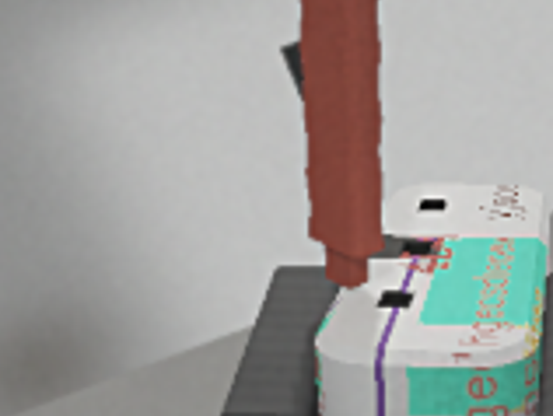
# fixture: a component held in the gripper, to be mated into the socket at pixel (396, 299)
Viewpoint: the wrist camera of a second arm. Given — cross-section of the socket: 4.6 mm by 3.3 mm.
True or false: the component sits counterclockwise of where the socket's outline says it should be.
True.
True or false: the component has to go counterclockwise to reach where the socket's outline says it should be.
False.
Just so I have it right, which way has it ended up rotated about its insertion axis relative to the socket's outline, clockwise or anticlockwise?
Anticlockwise
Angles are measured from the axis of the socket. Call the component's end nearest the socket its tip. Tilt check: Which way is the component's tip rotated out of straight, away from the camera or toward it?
The tip is rotated 4.4° away from the camera.
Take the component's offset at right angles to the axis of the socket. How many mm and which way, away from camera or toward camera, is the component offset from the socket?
4 mm away from the camera.
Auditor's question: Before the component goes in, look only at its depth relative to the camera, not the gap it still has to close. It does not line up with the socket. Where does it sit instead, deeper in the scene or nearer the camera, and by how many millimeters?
Deeper in the scene, 4 mm
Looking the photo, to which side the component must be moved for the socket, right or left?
Right
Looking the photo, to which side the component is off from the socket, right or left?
Left
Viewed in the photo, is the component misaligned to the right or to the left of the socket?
Left
